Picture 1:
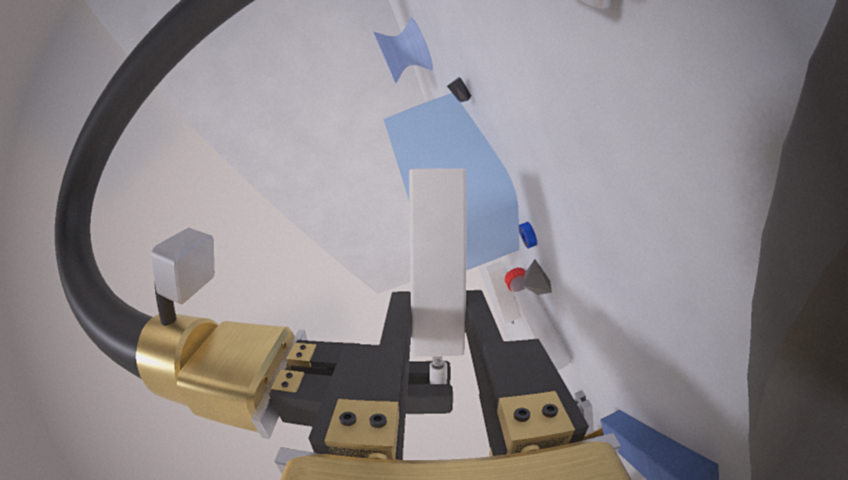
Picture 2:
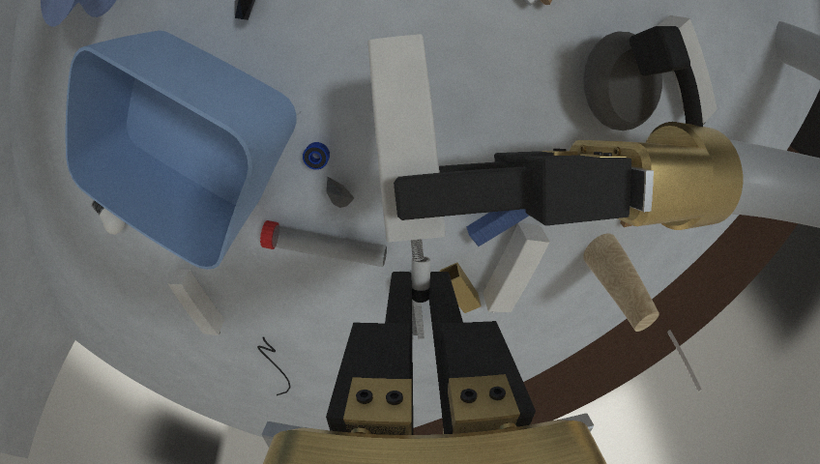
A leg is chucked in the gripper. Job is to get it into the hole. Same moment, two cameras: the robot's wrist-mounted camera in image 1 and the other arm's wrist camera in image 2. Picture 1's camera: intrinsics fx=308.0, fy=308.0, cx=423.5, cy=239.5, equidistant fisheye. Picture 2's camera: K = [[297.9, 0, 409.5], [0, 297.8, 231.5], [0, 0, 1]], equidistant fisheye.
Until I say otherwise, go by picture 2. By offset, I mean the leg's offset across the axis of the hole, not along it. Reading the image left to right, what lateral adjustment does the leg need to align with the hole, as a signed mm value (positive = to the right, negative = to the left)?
+1.5 mm
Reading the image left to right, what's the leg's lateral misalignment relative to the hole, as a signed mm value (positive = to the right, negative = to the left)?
-1.5 mm
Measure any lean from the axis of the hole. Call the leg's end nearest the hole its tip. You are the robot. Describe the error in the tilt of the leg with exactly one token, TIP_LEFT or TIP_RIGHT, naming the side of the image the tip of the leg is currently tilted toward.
TIP_RIGHT
